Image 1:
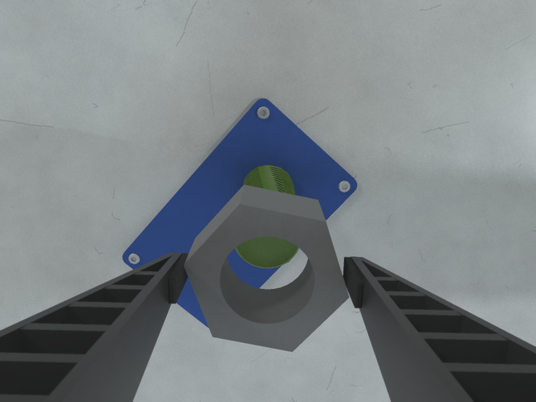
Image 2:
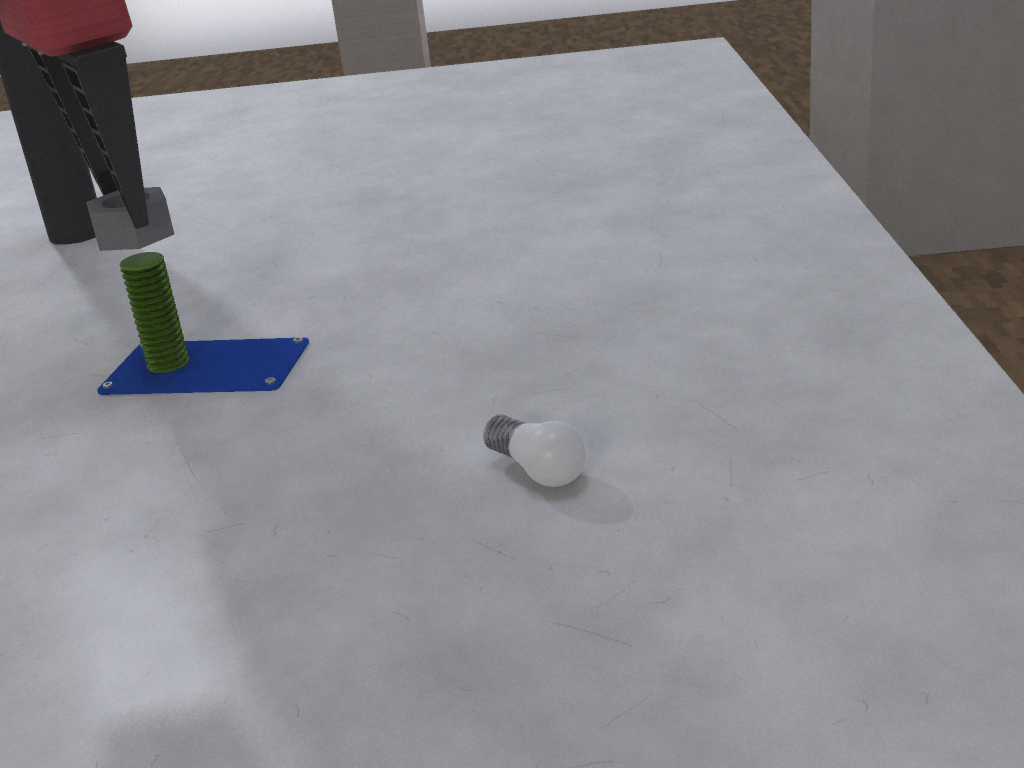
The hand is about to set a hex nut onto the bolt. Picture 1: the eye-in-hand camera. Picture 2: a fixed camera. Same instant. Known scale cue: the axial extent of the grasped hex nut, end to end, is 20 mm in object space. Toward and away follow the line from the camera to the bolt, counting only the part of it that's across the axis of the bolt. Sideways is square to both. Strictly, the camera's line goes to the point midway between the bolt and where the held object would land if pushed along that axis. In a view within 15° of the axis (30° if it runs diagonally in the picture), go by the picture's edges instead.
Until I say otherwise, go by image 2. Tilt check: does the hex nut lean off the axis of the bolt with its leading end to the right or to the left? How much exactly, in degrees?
0 degrees

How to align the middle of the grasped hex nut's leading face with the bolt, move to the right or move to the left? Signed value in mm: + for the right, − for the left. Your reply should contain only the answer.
0.1
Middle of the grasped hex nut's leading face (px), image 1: (267, 251)
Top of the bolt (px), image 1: (267, 237)
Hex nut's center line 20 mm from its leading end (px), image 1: (267, 280)
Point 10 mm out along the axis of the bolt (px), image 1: (266, 248)
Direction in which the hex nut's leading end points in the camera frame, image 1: [0.00, -0.27, 0.96]
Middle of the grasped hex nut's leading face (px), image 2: (135, 236)
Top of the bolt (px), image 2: (141, 259)
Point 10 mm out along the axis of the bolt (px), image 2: (136, 241)
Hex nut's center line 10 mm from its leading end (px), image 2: (130, 218)
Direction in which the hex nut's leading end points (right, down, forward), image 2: [0.10, 0.89, 0.45]
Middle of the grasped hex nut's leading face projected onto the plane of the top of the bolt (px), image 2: (141, 259)
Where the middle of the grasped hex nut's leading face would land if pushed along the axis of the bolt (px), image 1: (268, 237)

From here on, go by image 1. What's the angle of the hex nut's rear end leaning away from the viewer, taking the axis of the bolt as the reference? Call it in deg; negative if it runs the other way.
0
